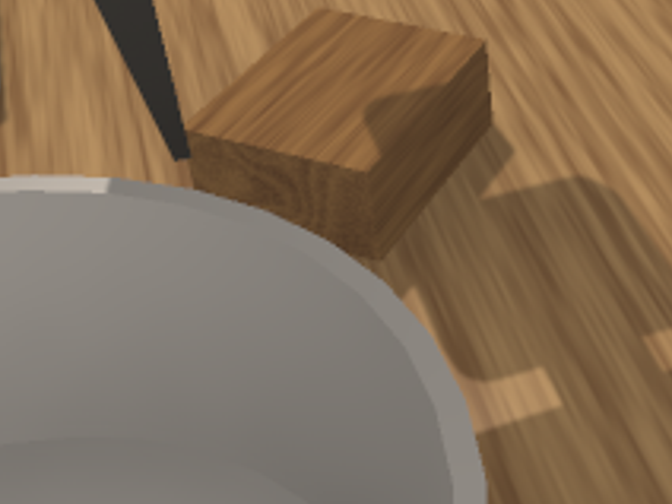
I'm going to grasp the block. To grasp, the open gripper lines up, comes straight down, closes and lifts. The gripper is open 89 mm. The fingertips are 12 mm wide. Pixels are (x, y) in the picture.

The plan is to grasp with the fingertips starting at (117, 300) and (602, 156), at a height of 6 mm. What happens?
It slips out as the fingers close.
